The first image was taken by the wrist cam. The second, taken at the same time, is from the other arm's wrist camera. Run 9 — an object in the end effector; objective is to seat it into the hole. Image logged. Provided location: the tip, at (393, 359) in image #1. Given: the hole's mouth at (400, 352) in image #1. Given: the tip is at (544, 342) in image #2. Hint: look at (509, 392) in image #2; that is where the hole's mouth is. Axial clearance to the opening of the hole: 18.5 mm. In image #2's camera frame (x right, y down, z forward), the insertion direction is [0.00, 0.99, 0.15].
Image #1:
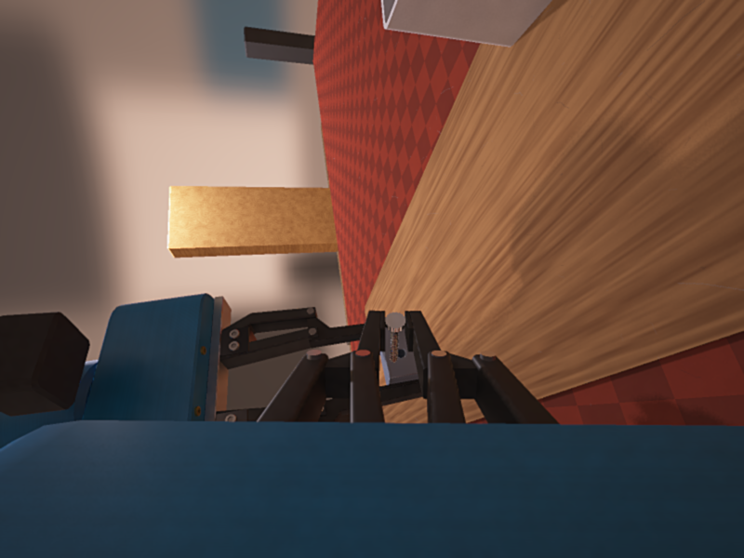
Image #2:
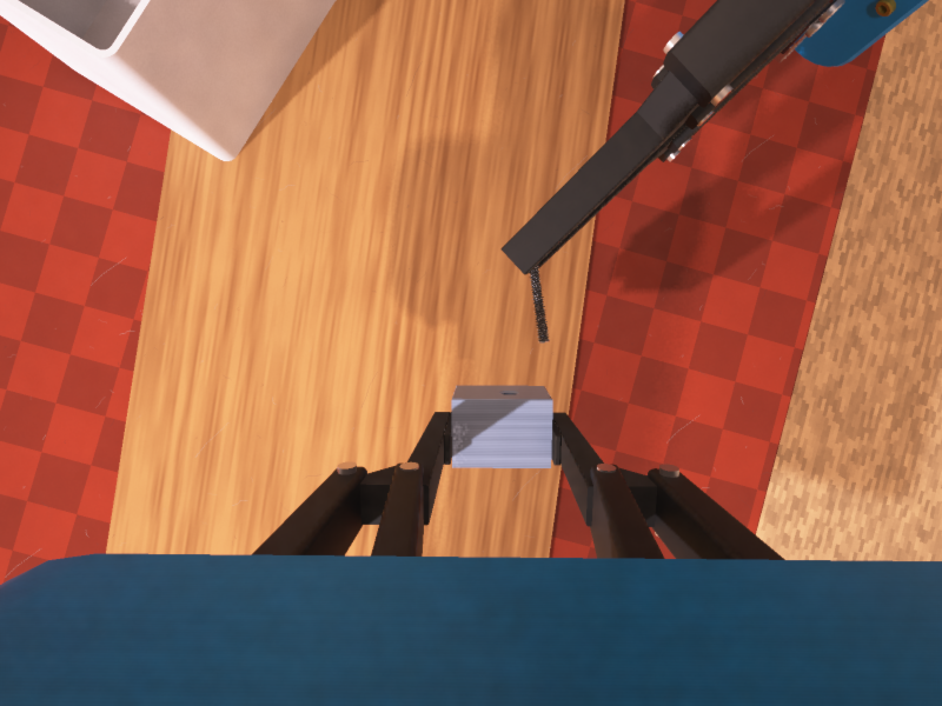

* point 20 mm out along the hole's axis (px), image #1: (403, 337)
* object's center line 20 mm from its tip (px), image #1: (394, 336)
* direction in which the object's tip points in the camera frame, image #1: [0.00, 0.69, 0.72]
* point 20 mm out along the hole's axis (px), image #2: (510, 335)
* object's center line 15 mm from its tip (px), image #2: (537, 295)
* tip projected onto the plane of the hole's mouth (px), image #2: (542, 398)
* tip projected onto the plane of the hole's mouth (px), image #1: (391, 372)

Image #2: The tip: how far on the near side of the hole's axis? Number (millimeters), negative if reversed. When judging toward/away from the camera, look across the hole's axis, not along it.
6.5

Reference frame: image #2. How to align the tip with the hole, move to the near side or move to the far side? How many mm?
6.5 mm to the far side

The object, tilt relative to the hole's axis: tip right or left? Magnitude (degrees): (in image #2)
9° right

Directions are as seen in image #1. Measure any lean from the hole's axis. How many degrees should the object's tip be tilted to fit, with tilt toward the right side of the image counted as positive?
-3°
